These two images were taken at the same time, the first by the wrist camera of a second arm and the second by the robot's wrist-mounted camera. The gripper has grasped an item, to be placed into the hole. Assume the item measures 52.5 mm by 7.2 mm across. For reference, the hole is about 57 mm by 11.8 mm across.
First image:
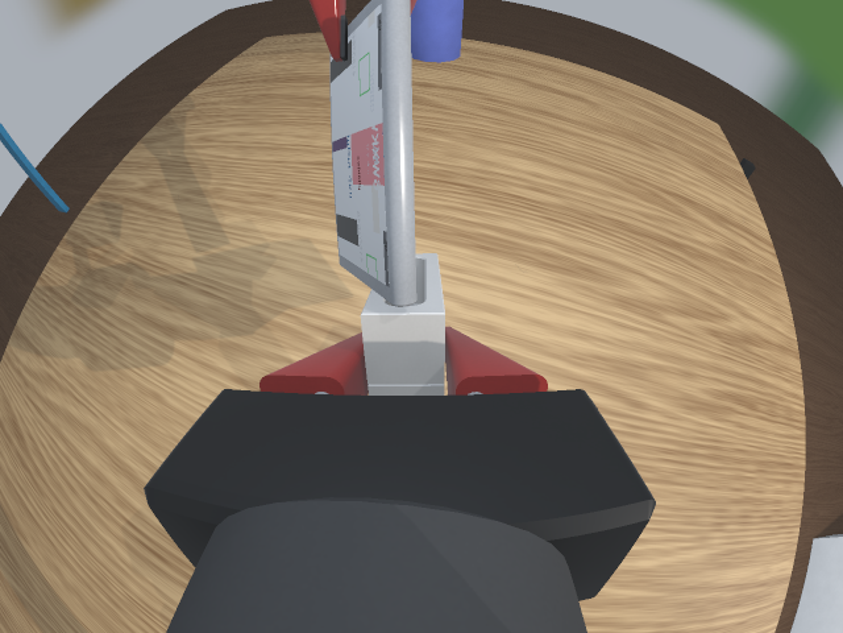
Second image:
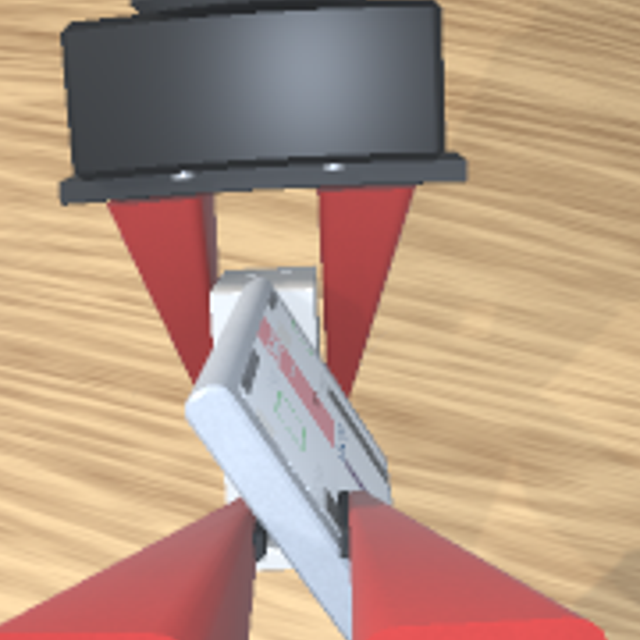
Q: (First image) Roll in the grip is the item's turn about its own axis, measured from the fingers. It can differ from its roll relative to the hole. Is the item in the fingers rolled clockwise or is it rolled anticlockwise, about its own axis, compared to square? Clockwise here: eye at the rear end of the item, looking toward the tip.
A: Anticlockwise
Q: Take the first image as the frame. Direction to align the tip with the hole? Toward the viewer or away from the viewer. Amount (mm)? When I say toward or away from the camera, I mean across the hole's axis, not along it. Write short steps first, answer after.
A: The first image: tip at [371, 280], hole at [408, 275]
The second image: tip at [316, 379], hole at [270, 438]
Let g be the gap along the axis, d the offset away from the first image's camera, and s the offset to the right in the first image
s ≈ -12.7 mm
In the first image it looks -1.2 mm out along the axis: 0.96 g + 0.29 d + 0.02 s = -1.2
In the second image it looks -14.7 mm out along the axis: 0.34 g + 0.88 d + 0.32 s = -14.7
Solving: g = 3.0 mm, d = -13.3 mm
Answer: Away, 13.3 mm
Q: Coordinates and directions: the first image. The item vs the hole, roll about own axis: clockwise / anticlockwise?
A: Anticlockwise
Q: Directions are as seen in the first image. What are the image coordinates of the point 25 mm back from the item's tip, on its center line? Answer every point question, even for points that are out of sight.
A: [366, 202]
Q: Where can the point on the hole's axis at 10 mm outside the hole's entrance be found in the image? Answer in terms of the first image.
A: [407, 248]
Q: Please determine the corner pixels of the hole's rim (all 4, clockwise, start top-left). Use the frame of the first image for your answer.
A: [397, 256], [424, 256], [424, 305], [383, 305]
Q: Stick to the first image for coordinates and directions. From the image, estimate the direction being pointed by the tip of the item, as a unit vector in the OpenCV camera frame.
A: [0.02, 0.92, 0.40]
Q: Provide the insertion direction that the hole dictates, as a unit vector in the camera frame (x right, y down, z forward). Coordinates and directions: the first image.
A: [0.02, 0.91, 0.40]
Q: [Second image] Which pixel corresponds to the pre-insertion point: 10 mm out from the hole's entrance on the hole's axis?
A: [268, 453]
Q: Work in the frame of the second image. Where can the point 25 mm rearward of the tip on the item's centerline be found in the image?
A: [313, 414]
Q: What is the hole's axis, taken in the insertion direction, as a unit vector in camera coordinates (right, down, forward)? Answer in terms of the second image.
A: [0.01, -0.36, 0.93]
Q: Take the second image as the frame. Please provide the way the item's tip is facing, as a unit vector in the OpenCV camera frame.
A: [0.01, -0.36, 0.93]
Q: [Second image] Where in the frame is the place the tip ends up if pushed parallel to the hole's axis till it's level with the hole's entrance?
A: [316, 375]
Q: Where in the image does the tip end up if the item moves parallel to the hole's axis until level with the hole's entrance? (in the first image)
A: [371, 289]
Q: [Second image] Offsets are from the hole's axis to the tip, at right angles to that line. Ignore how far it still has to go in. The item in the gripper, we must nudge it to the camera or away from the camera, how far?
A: Away from the camera, 16.3 mm.
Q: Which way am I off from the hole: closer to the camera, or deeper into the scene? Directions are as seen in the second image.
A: Closer to the camera.
